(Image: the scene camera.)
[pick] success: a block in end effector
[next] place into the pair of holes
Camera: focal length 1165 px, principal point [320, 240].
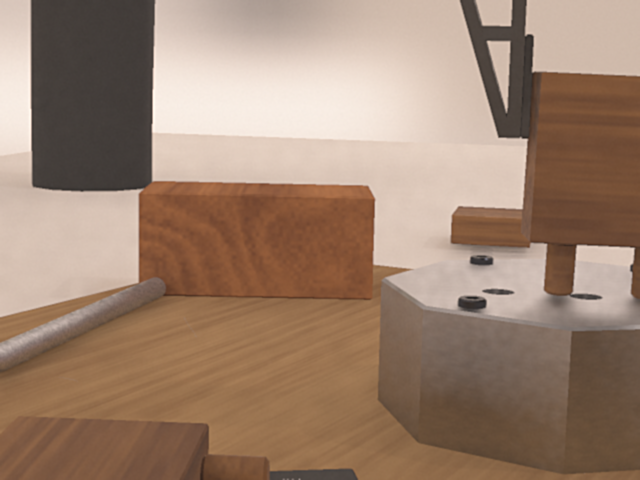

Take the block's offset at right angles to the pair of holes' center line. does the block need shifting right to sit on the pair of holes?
no
